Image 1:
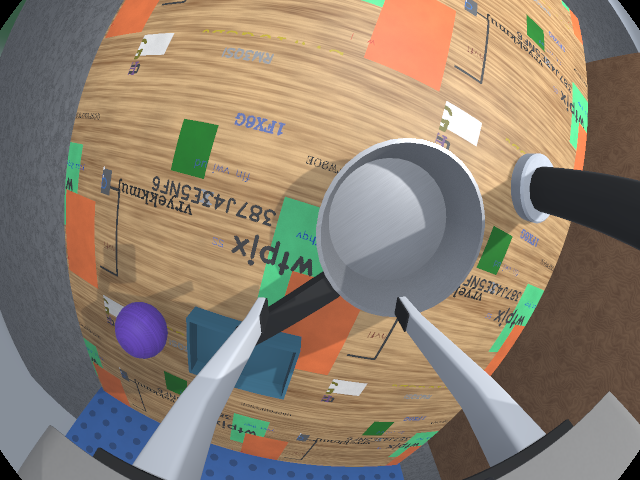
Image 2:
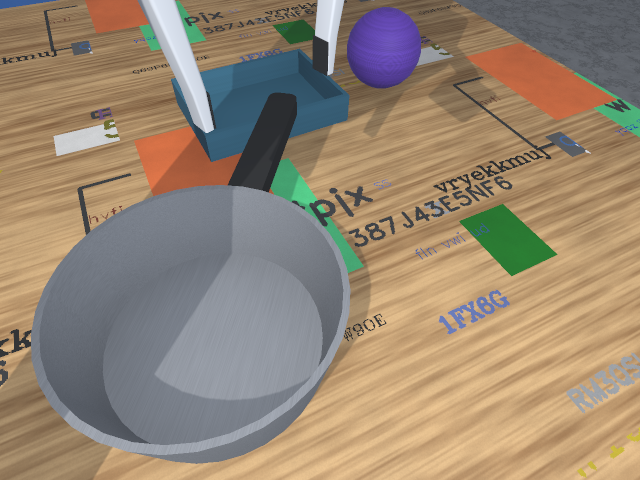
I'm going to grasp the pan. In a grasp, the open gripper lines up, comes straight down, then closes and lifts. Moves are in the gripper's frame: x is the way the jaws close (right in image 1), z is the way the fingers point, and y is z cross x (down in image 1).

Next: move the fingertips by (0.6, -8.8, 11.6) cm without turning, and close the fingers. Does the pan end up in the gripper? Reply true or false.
false
